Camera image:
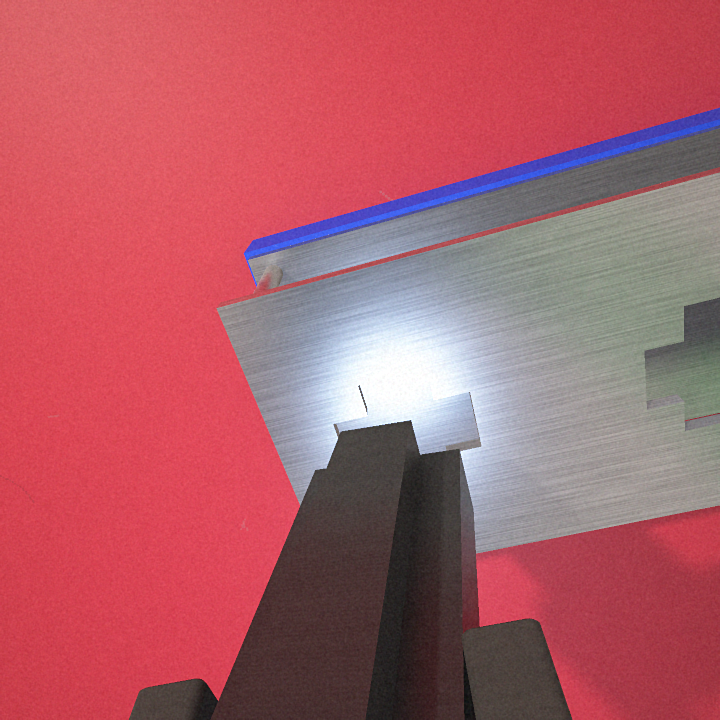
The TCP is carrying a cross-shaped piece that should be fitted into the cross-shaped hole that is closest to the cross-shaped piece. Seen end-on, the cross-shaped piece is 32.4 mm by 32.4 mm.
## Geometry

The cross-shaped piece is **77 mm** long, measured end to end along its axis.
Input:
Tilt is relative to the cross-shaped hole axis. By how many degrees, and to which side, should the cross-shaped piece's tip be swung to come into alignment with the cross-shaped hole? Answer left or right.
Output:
8.4 degrees, left
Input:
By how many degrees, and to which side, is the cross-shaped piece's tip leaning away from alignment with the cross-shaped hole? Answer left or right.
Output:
8.4 degrees, right
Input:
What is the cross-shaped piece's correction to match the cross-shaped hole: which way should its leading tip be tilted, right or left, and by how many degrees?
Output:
Left, 8.4 degrees
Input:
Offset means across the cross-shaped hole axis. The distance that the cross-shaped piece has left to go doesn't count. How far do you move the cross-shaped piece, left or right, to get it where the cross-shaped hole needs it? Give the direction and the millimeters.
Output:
5 mm right
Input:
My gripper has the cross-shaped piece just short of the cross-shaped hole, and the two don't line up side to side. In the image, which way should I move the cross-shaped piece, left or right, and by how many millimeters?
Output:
Right, 5 mm
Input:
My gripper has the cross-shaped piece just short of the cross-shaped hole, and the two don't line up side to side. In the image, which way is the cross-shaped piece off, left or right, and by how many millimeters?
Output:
Left, 5 mm
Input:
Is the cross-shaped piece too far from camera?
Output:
Yes
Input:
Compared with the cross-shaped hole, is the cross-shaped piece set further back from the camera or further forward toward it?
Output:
Further back
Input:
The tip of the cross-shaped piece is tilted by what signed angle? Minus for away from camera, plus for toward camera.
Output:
-5.6°
